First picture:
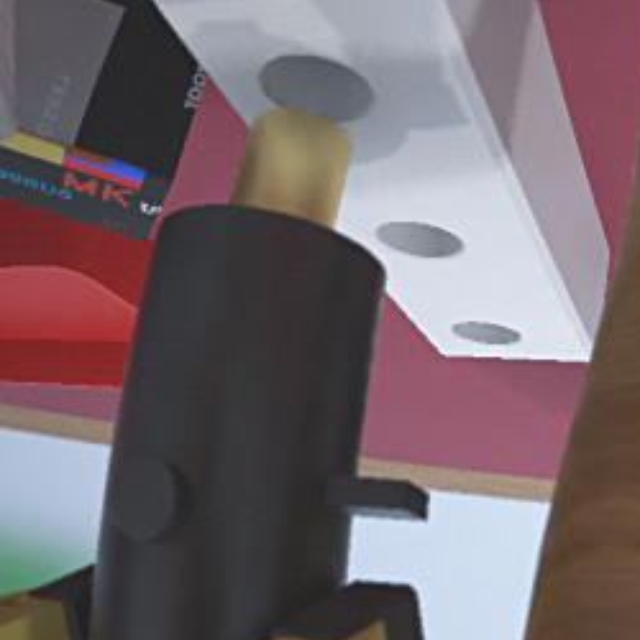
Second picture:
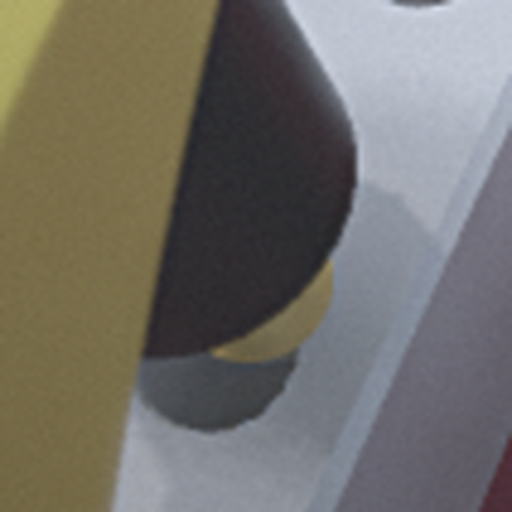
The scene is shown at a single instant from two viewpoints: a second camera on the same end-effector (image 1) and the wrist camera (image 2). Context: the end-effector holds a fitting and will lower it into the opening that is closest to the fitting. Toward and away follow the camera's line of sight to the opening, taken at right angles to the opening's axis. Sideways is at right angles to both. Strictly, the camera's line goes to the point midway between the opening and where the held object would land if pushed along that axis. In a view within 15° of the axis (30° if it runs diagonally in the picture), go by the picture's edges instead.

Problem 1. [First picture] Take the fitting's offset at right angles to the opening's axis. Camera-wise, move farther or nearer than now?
Nearer
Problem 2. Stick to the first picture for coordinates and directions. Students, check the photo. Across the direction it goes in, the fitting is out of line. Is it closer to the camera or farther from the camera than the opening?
Farther
